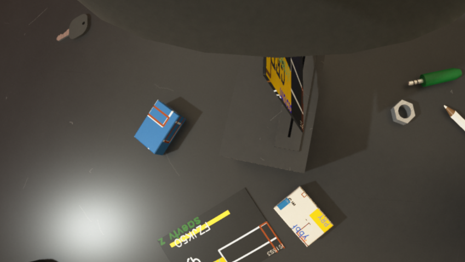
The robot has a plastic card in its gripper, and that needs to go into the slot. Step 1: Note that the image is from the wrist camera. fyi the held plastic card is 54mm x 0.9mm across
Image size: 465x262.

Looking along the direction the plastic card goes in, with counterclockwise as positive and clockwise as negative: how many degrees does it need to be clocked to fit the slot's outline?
-10.7°

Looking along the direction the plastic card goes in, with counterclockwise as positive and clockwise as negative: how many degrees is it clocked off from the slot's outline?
10.7°

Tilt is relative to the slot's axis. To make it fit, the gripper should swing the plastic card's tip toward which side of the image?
Left

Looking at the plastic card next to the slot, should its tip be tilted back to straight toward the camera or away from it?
Its tip should be tilted back away from the camera.

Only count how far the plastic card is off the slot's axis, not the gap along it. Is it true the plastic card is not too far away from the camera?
No

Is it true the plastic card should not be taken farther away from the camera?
Yes

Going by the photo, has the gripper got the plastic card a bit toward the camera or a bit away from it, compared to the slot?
A bit away from the camera, 2.0 mm.

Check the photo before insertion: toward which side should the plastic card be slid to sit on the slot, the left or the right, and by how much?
The left, 2.6 mm
